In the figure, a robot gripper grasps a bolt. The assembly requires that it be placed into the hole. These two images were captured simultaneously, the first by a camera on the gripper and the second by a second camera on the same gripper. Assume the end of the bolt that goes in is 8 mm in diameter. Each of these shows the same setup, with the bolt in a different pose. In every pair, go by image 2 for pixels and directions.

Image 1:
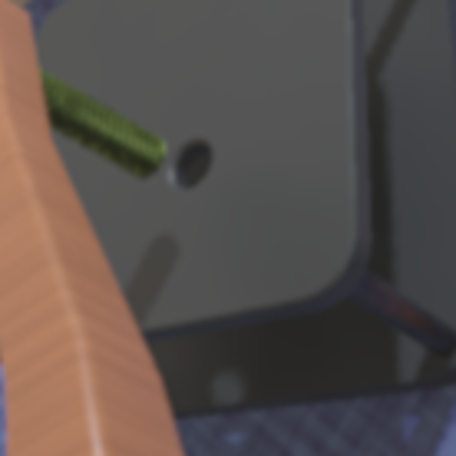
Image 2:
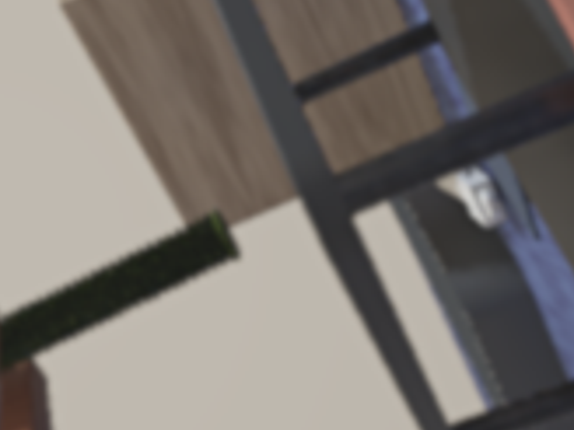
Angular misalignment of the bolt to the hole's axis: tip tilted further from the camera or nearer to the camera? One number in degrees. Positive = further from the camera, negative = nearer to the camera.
-1

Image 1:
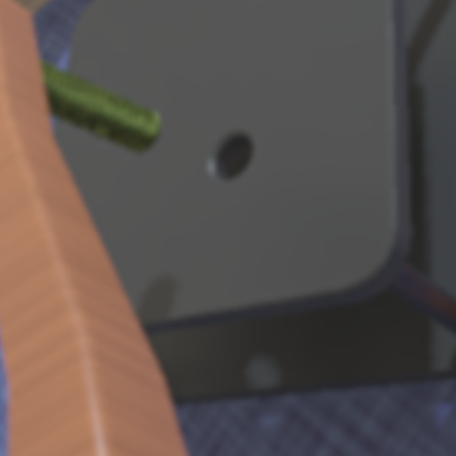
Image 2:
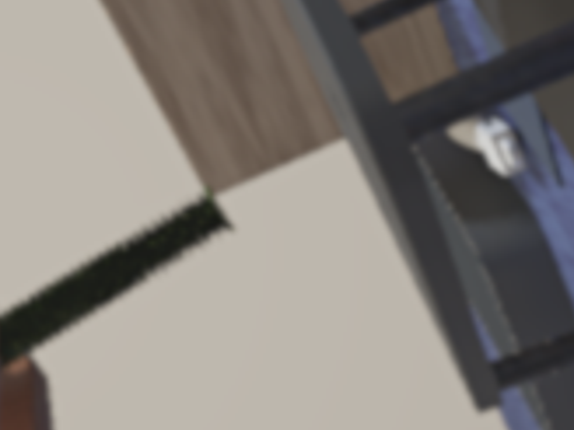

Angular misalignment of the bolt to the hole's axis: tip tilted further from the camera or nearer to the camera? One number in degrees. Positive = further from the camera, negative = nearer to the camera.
6
